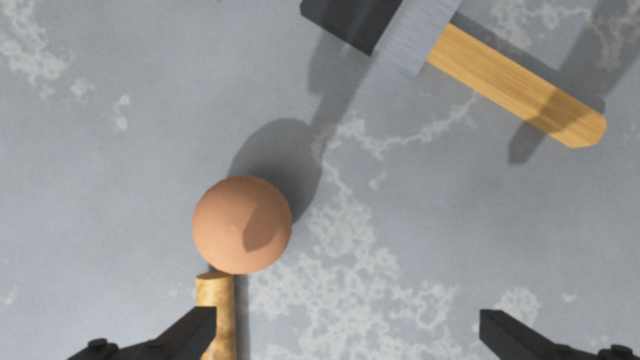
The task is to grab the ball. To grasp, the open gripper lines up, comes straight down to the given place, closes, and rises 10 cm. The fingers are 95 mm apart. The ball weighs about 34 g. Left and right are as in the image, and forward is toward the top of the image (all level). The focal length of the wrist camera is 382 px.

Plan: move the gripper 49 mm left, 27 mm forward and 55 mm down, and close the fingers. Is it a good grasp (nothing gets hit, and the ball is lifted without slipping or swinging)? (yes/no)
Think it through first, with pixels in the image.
Open fingertips: [150, 229] and [337, 231]
Their height above the table: 17 mm
Way in: clear.
The fingers overlap it by 31 mm from their tips.
Width at the pads: 47 mm
Once gripped, the pads press on it head-on.
Weight: about 34 g
Center of mass: [243, 224], 4 mm horizontally from the middle of where it's gripped
The pads can hold that.
Answer: yes

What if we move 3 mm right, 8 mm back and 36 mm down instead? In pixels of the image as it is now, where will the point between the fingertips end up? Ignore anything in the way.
[348, 311]

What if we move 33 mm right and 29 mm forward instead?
[439, 243]

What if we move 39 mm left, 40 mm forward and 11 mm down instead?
[245, 210]
